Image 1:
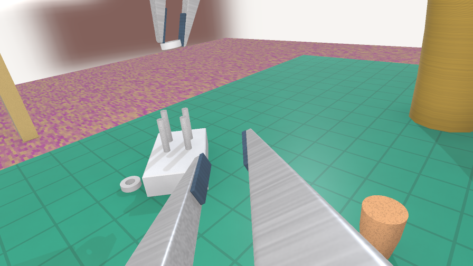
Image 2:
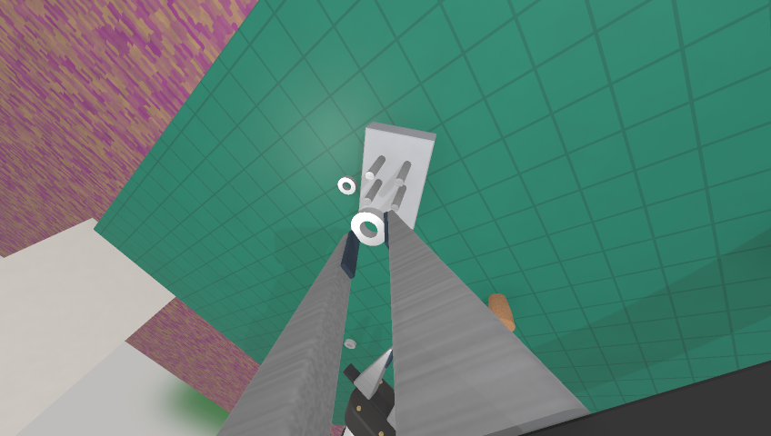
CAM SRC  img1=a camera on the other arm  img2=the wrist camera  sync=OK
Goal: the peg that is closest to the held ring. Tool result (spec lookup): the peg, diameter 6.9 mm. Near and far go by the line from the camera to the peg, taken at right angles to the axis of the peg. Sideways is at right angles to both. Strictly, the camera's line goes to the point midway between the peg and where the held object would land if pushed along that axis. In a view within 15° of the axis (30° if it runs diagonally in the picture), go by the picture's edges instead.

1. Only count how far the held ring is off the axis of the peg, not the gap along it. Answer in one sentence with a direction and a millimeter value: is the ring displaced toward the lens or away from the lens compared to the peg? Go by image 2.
It is displaced 4.1 mm toward the lens.
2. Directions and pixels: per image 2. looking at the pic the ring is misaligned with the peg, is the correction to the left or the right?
to the right
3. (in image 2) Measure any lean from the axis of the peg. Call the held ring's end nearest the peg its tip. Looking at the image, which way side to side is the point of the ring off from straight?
Right
